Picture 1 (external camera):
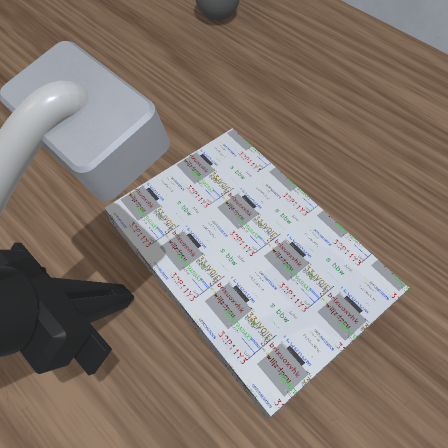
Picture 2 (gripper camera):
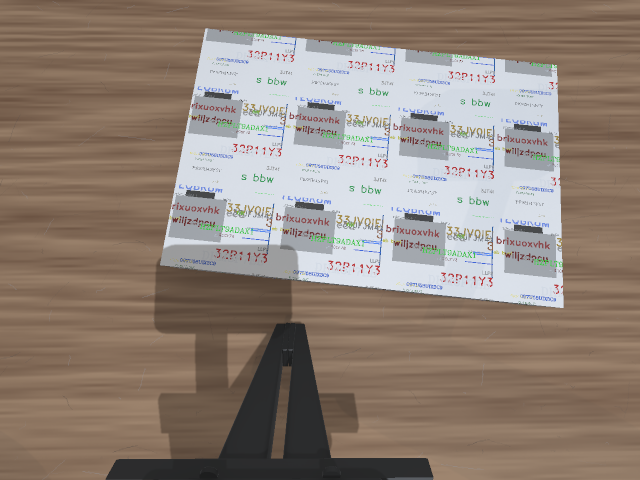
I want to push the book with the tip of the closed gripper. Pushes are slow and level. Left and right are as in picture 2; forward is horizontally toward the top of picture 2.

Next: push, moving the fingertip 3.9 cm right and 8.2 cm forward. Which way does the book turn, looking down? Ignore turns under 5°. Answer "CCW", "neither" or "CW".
neither

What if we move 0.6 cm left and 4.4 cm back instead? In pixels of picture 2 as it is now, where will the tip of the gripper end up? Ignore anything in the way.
[277, 426]

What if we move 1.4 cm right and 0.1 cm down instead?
[317, 330]
